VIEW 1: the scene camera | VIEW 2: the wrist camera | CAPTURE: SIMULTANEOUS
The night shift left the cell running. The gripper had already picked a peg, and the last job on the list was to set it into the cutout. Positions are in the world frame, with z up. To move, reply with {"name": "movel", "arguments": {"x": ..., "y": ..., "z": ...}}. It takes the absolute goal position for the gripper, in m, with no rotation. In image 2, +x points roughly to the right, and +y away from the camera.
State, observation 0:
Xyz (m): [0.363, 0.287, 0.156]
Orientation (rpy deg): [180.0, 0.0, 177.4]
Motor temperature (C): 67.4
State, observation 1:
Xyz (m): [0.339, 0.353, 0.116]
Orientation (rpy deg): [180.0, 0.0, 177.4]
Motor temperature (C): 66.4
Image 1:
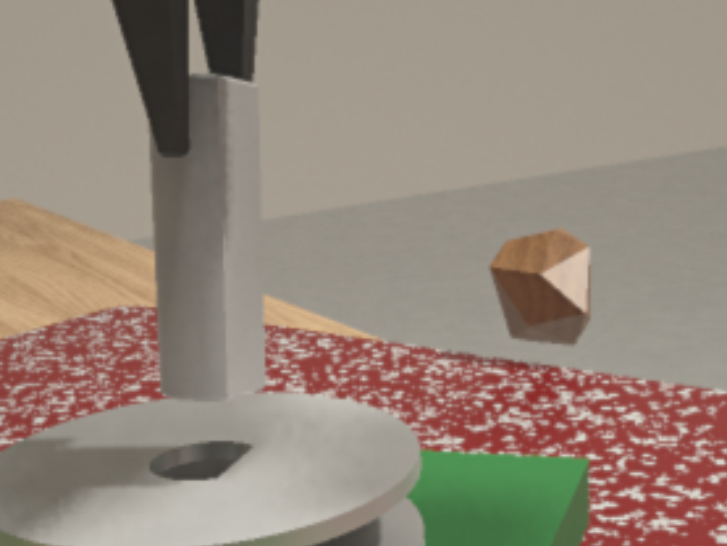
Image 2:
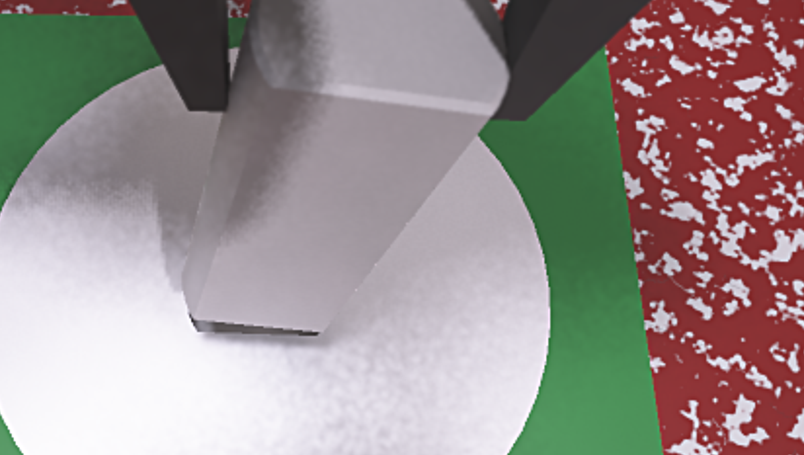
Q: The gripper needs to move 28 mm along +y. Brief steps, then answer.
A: Now at [0.339, 0.353, 0.116]
Move by [0.000, 0.028, 0.000]
x: 0.339 + 0.000 = 0.339
y: 0.353 + 0.028 = 0.381
z: 0.116 + 0.000 = 0.116
Answer: {"name": "movel", "arguments": {"x": 0.339, "y": 0.381, "z": 0.116}}
